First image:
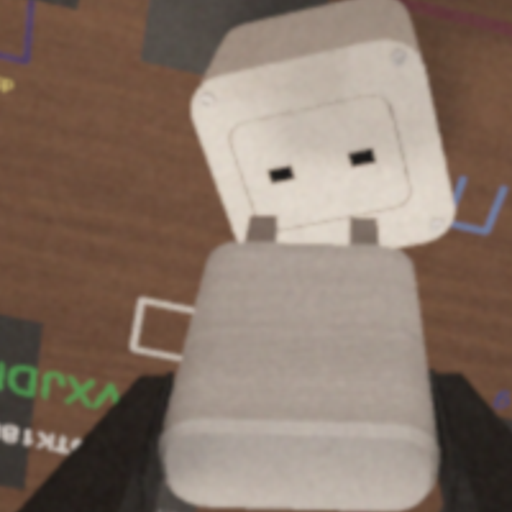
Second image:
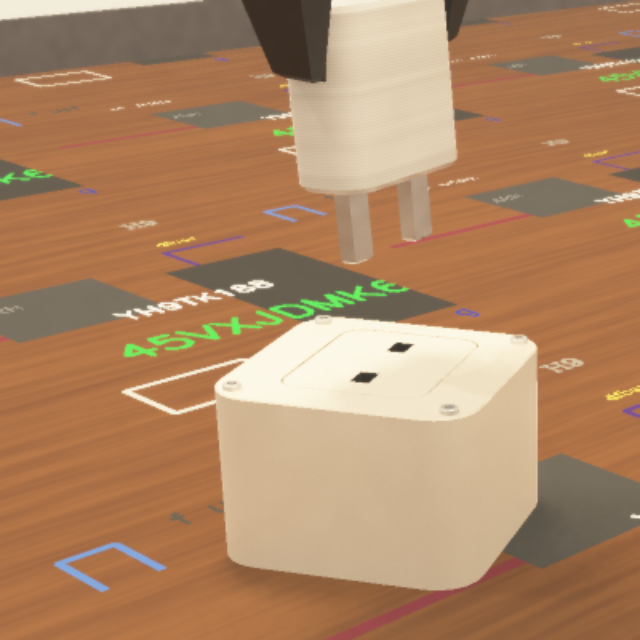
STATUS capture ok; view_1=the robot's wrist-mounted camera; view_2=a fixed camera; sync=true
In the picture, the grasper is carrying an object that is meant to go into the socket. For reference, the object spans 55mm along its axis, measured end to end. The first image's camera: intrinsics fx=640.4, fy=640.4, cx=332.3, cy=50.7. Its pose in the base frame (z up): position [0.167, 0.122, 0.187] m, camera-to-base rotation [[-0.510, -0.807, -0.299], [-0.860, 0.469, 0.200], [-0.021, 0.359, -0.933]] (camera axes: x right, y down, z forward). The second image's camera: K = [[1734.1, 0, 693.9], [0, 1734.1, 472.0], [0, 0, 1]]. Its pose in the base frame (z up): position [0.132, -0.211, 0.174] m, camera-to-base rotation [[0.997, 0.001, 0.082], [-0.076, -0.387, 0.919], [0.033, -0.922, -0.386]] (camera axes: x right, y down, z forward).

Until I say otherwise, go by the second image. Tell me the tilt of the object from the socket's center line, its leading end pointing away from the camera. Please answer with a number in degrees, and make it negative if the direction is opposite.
-2
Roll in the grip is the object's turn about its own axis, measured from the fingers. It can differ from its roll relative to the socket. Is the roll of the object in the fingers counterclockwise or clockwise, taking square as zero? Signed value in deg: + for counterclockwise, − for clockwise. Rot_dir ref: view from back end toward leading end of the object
0
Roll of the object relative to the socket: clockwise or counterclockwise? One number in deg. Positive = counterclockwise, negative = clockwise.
-15
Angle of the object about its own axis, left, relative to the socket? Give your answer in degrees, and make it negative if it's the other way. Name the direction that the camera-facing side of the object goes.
15
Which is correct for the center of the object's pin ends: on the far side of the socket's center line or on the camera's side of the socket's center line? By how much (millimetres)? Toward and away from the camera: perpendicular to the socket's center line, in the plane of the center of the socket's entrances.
0.7 mm to the camera's side
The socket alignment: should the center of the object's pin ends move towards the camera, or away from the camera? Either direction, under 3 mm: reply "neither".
neither
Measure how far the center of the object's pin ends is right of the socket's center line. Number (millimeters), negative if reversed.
2.1
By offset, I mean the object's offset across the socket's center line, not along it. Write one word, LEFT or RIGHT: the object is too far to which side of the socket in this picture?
RIGHT
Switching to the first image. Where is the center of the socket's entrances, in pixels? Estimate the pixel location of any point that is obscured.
(321, 166)
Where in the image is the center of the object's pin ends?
(313, 221)
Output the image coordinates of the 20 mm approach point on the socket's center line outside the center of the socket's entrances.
(318, 211)
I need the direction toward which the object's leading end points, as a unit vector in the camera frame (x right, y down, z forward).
[0.01, -0.42, 0.91]
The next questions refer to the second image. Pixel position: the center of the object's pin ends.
(388, 249)
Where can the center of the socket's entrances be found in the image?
(382, 362)
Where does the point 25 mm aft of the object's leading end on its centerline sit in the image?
(377, 137)
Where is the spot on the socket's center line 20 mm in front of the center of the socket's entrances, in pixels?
(379, 278)
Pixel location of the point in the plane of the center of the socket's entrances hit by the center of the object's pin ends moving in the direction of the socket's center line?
(392, 362)
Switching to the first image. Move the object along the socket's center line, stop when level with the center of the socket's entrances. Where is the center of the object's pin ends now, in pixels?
(318, 159)
